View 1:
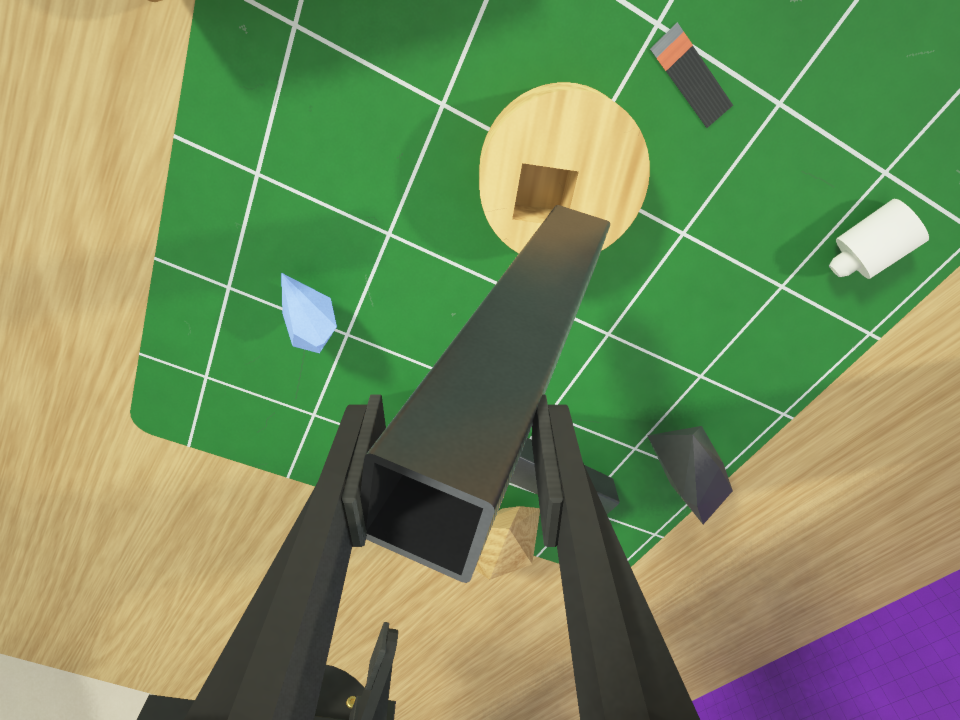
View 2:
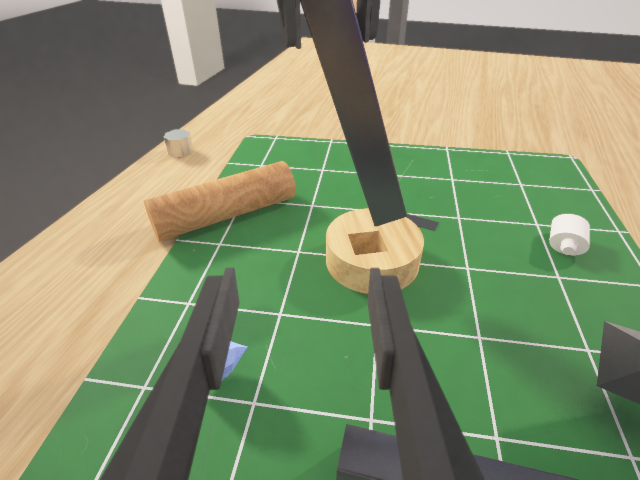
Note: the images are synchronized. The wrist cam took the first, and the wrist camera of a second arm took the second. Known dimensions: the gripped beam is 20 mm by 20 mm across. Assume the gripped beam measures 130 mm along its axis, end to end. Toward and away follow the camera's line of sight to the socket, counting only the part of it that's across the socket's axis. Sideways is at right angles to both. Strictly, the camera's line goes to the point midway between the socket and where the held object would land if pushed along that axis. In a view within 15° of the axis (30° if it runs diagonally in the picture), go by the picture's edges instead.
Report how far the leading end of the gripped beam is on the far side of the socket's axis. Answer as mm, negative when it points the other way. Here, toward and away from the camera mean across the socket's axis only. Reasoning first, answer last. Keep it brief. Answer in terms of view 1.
View 1: tip at (574, 240), socket at (544, 196)
View 2: tip at (387, 211), socket at (367, 242)
Let g be the gap along the axis, d the offset away from view 1's camera, and s the offset to the right in view 1
s ≈ 4.5 mm
In view 1 it looks 17.5 mm out along the axis: 0.31 g + 0.95 d - 0.03 s = 17.5
In view 2 it looks 19.5 mm out along the axis: 0.77 g - 0.41 d + 0.48 s = 19.5
Solving: g = 27.6 mm, d = 9.6 mm
=> 9.6
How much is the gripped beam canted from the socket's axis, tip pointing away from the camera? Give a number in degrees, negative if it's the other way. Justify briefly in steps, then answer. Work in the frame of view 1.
Tip at (574, 240)
50 mm back along its center line: (541, 299)
If it were straight, that would be at (601, 309)
The difference has a component of 25.6 px nearer to the camera
At about 3.21 px/mm, that's 25.6 / 3.21 = 8.0 mm
Its rear end leans asin(8.0 / 50) = 9° that way, so its tip points further from the camera
=> 9
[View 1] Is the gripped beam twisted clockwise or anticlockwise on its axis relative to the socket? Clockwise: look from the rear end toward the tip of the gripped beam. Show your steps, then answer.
Across its tip, its midline runs from (547, 231) to (601, 249)
Matched to the socket, that would run from (546, 233) to (602, 247)
So it's rolled about 4° clockwise
=> clockwise
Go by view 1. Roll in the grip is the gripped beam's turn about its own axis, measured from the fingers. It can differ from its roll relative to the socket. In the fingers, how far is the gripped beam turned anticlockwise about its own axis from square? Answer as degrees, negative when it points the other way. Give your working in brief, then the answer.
Across its tip, its midline runs from (547, 231) to (601, 249)
Square in the fingers, that would run from (546, 237) to (603, 243)
So it's rolled about 12° clockwise
=> -12
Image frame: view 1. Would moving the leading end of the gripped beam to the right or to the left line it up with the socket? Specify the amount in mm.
left, 4.5 mm
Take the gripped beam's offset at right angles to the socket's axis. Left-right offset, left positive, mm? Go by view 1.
-4.5 mm
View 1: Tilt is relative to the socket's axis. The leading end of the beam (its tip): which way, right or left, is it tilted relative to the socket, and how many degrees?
Right, 16°
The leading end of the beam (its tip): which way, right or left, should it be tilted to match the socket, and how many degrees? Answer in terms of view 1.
Left, 16°
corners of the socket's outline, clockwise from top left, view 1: (522, 163), (578, 171), (565, 226), (512, 219)
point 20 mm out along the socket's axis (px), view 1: (550, 213)
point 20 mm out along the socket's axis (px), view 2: (369, 217)
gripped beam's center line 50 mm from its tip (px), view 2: (366, 141)
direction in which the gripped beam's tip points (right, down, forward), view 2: [0.32, 0.69, 0.65]
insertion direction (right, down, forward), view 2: [0.00, 0.77, 0.63]
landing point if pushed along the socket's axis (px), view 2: (383, 246)
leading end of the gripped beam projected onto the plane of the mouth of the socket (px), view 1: (563, 213)
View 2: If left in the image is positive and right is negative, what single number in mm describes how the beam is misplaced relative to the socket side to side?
-10.3 mm
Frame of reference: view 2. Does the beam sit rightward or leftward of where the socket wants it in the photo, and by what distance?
Rightward, 10.3 mm
